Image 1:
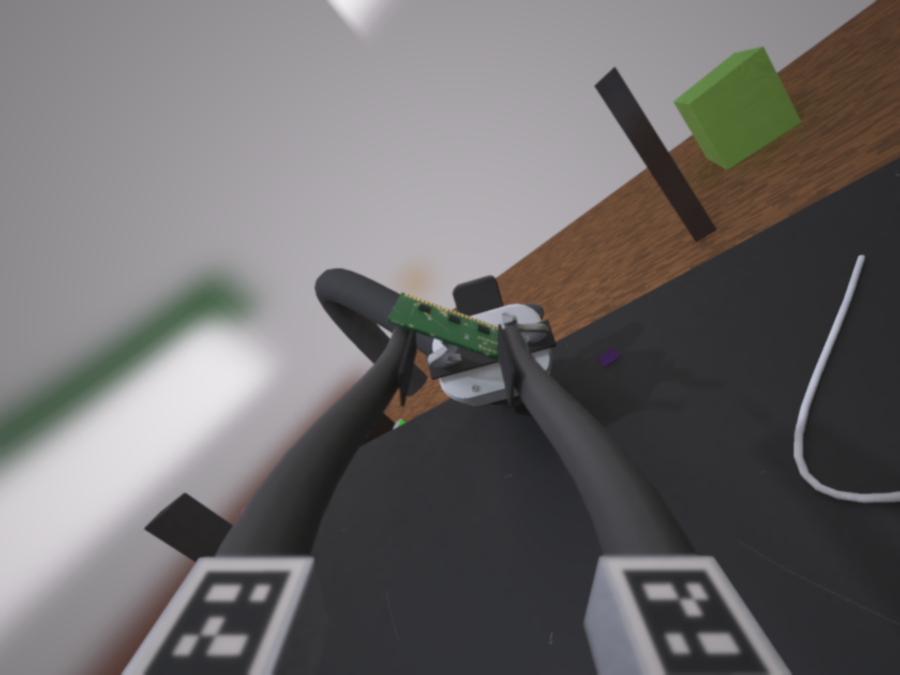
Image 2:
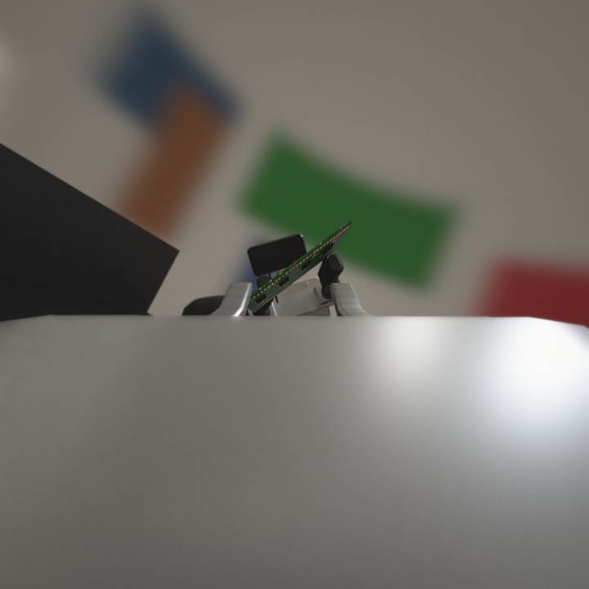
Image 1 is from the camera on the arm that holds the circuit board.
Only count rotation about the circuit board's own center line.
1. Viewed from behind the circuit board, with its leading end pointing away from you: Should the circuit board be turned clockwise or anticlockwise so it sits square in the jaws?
anticlockwise

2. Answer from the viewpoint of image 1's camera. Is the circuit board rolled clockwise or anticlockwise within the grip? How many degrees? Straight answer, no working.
21° clockwise

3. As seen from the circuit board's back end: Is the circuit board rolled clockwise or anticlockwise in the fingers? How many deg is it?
21° clockwise
